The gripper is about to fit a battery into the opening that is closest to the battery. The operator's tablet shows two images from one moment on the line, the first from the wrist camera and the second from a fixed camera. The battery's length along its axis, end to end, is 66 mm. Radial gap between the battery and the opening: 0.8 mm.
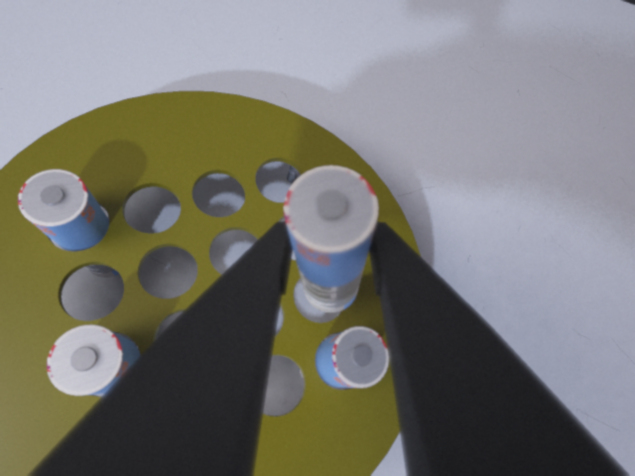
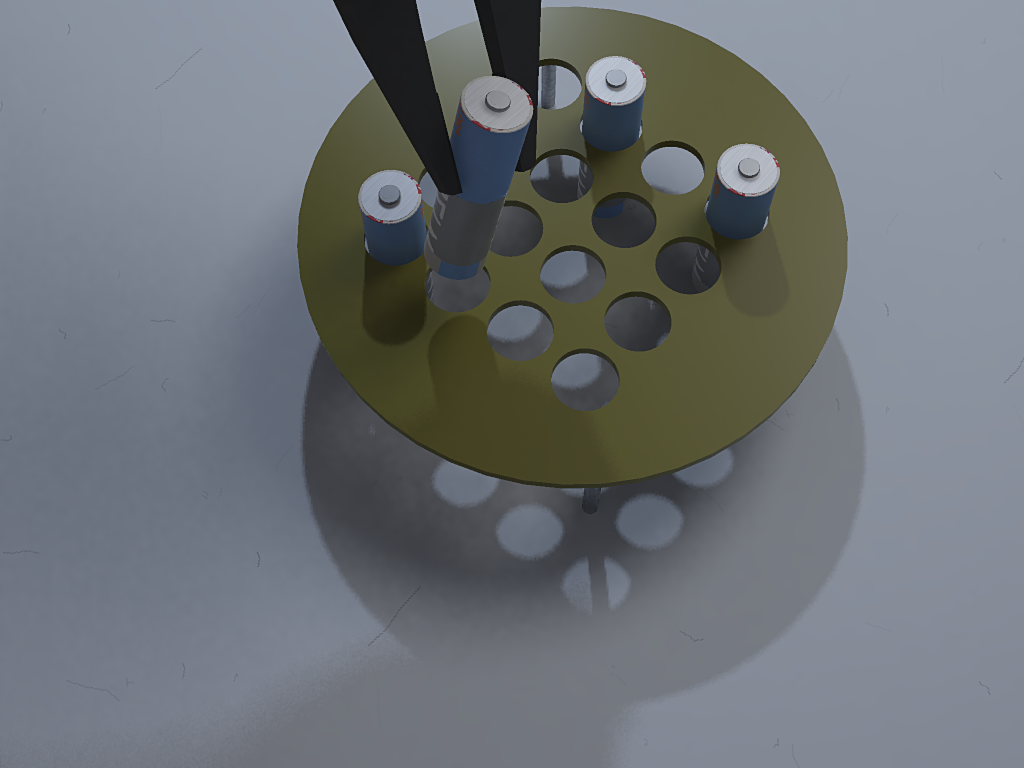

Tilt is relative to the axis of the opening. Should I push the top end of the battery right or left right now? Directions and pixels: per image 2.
Left
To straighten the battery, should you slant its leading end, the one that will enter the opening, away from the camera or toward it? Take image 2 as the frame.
away
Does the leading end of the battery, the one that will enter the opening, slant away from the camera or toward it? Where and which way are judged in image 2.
toward
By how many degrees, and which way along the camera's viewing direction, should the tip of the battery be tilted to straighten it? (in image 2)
5° away from the camera
